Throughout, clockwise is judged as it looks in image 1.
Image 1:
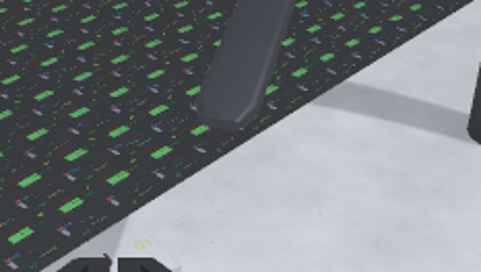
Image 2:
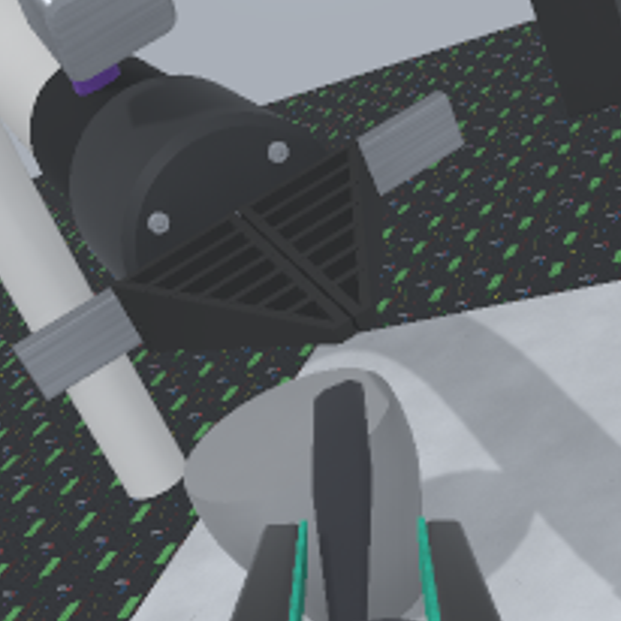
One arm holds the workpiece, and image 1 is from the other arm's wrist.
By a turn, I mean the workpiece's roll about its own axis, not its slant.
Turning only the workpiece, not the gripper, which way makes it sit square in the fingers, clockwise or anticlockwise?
Anticlockwise
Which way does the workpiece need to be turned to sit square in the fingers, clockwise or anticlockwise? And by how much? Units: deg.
Anticlockwise, 21.9°
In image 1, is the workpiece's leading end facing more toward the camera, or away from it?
Toward
